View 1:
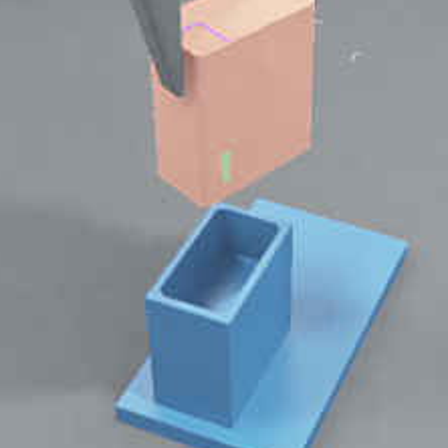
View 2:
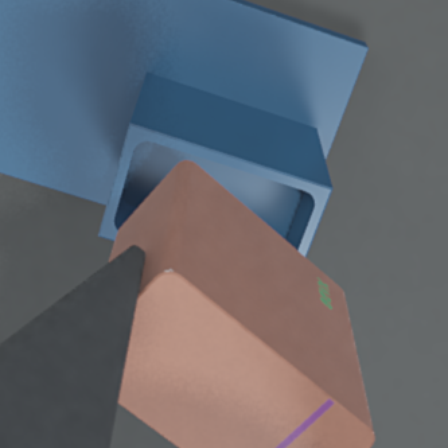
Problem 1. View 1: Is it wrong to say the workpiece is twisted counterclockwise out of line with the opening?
Yes
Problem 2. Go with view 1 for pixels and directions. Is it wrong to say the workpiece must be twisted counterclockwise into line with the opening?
No
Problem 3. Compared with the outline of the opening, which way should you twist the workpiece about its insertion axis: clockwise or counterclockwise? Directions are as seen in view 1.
Twist it counterclockwise.
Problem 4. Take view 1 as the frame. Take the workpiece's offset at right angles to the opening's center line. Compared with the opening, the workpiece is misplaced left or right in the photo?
Right
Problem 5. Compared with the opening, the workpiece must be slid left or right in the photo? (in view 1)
Left
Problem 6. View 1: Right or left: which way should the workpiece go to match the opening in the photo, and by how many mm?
Left, 4.6 mm
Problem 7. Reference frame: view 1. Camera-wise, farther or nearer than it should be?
Nearer
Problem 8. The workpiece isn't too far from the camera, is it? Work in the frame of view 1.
No, it isn't.
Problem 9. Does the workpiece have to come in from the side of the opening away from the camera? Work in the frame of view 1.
No
